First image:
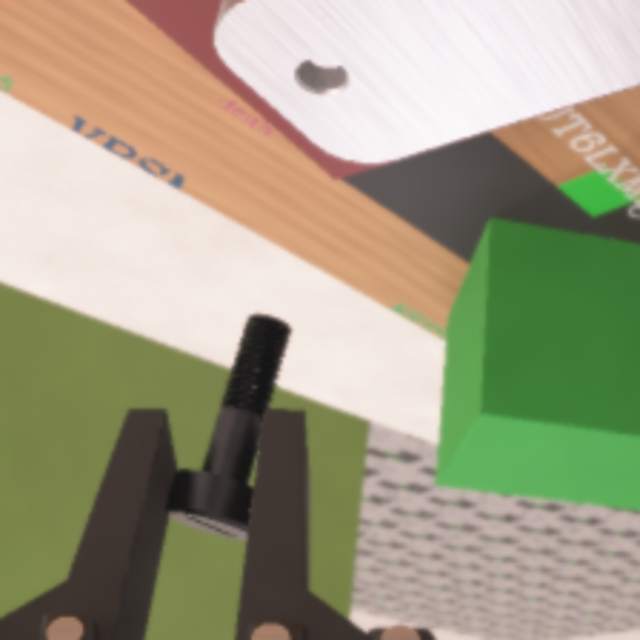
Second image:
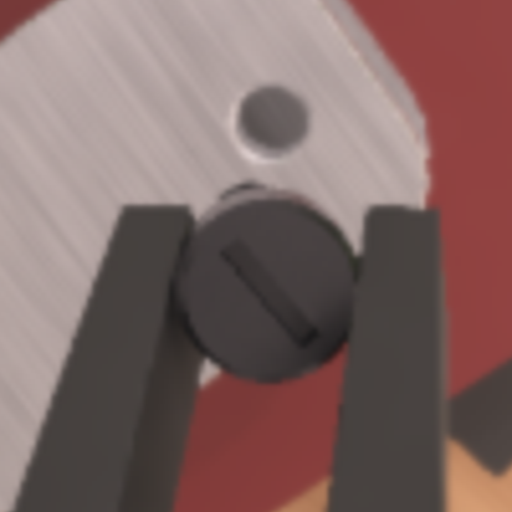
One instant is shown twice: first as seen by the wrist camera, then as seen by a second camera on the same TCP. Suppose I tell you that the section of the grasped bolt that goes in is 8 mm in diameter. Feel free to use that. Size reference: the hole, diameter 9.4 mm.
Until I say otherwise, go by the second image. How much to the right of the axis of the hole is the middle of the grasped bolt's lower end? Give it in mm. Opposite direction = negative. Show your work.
Tip at (249, 221), hole at (270, 123)
Gap along the axis ≈ 52.3 mm
Pushed straight in, it lands at (288, 117)
Its miss has a component of 17.4 px right
Scale that way ≈ 7.83 px/mm
Offset = 17.4 / 7.83 = 2.2 mm
Final answer: +2.2

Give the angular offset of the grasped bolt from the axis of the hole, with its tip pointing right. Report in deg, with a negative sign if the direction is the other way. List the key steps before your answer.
Tip at (249, 221)
30 mm back along its center line: (267, 282)
If it were straight, that would be at (216, 312)
The difference has a component of 52.0 px right
At about 12.04 px/mm, that's 52.0 / 12.04 = 4.3 mm
Its rear end leans asin(4.3 / 30) = 8° that way, so its tip points left
Final answer: -8

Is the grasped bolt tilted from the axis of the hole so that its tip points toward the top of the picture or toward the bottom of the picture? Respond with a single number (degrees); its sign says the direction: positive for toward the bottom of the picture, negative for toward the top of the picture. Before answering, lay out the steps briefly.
Tip at (249, 221)
30 mm back along its center line: (267, 282)
If it were straight, that would be at (216, 312)
The difference has a component of 27.0 px toward the top of the picture
At about 11.66 px/mm, that's 27.0 / 11.66 = 2.3 mm
Its rear end leans asin(2.3 / 30) = 4° that way, so its tip points toward the bottom of the picture
Final answer: +4

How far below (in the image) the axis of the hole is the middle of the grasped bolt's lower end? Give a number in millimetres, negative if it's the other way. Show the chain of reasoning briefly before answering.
Tip at (249, 221), hole at (270, 123)
Gap along the axis ≈ 52.3 mm
Pushed straight in, it lands at (288, 117)
Its miss has a component of 5.4 px toward the top of the picture
Scale that way ≈ 7.74 px/mm
Offset = 5.4 / 7.74 = 0.7 mm
Final answer: -0.7
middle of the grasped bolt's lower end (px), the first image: (269, 323)
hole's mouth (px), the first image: (322, 77)
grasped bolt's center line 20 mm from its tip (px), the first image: (235, 438)
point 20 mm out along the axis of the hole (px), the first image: (308, 161)
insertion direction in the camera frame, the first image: [0.09, -0.91, 0.41]
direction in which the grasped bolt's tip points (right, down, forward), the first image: [0.23, -0.92, 0.33]
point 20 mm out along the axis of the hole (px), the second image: (256, 157)
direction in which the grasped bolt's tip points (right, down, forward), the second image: [-0.23, -0.13, 0.96]
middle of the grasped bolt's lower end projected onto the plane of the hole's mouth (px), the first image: (310, 79)

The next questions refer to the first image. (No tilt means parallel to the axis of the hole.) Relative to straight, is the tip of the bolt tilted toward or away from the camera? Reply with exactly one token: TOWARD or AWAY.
TOWARD

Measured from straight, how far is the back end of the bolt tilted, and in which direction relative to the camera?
6°, away from the camera
